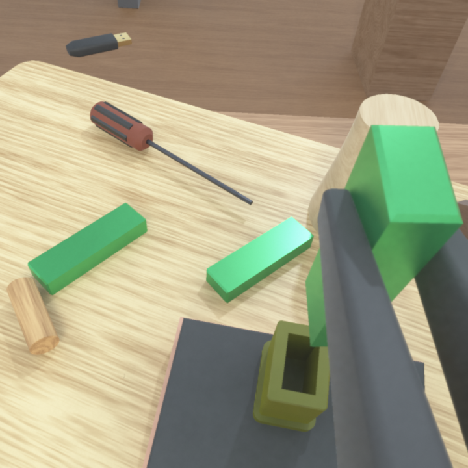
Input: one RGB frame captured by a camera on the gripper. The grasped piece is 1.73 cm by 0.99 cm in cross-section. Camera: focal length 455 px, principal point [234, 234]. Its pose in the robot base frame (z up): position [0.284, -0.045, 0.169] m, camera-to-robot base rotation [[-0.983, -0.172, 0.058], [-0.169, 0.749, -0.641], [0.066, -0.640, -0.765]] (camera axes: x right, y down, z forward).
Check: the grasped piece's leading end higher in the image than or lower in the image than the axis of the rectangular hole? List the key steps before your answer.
Tip at [326, 314], rectangular hole at [301, 363]
Gap along the axis ≈ 34.2 mm
Pushed straight in, it lands at [303, 351]
Its miss has a component of 12.2 px up in the image
Scale that way ≈ 3.16 px/mm
Offset = 12.2 / 3.16 = 3.9 mm
Final answer: Higher

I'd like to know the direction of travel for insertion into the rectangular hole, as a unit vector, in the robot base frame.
[0.00, -0.18, -0.98]

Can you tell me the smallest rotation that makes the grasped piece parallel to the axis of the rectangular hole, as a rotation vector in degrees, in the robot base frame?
[0, 0, 0]

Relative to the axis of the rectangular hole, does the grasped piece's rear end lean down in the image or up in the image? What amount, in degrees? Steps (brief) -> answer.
Tip at [326, 314]
50 mm back along its center line: [392, 206]
If it were straight, that would be at [392, 206]
The difference has a component of 0.0 px down in the image
At about 5.34 px/mm, that's 0.0 / 5.34 = 0.0 mm
Its rear end leans asin(0.0 / 50) = 0° that way
Final answer: 0°

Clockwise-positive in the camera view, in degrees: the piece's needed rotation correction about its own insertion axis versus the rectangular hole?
10°

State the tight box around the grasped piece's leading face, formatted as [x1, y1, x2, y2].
[307, 285, 346, 344]

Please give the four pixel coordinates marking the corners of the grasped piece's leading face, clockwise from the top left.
[307, 285], [339, 286], [346, 344], [312, 344]

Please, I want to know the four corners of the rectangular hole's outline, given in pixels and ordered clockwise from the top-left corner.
[288, 332], [320, 338], [315, 395], [281, 388]

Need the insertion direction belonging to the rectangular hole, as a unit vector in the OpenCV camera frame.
[-0.04, 0.50, 0.87]

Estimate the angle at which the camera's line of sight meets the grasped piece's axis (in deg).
24°
